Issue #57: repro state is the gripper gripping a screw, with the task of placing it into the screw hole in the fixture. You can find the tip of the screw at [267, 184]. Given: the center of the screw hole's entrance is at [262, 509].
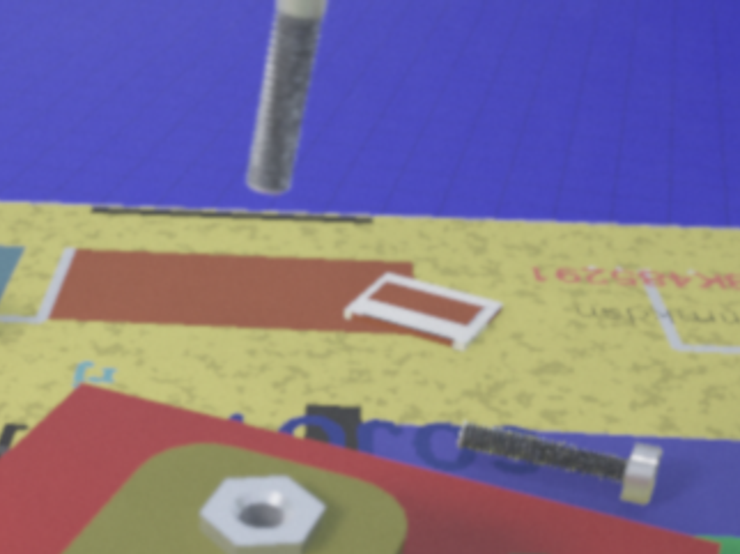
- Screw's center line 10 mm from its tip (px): [284, 94]
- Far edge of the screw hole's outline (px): [263, 495]
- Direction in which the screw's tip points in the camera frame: [-0.15, 0.74, 0.65]
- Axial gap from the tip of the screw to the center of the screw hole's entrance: 44 mm
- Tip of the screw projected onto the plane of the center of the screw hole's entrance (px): [257, 507]
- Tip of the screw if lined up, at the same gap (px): [274, 186]
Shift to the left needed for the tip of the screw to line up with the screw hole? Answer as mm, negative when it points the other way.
-1
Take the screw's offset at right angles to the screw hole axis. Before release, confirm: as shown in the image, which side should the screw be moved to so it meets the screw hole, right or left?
Right
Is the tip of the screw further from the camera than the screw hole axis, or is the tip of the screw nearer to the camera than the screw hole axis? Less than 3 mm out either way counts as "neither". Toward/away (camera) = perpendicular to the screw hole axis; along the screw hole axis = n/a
neither
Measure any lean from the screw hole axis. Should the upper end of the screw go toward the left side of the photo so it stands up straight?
Yes
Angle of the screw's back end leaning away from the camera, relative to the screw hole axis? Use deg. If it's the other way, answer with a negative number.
-1.8
